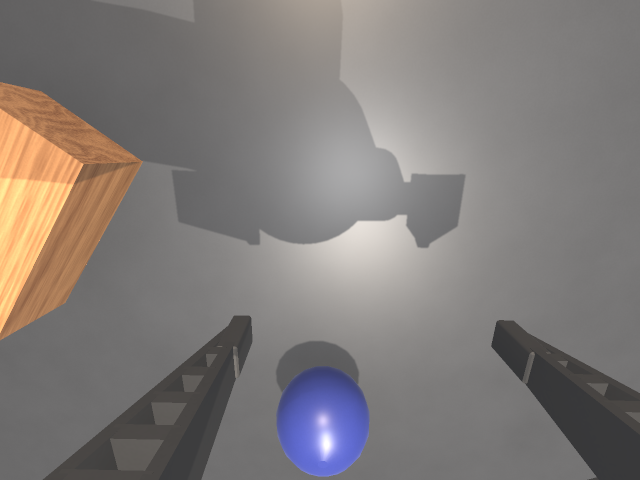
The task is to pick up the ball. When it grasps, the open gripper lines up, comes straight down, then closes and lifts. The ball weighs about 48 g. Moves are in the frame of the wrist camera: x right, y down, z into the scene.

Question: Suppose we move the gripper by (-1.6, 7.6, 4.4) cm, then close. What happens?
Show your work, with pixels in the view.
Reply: Open fingertips: (241, 450) and (409, 454)
Their height above the table: 4.8 cm
Way in: clear.
The fingers overlap it by 0.5 cm from their tips.
They meet a corner or a slope.
That's too steep for friction to hold.
Answer: It slips out of the fingers as they lift.
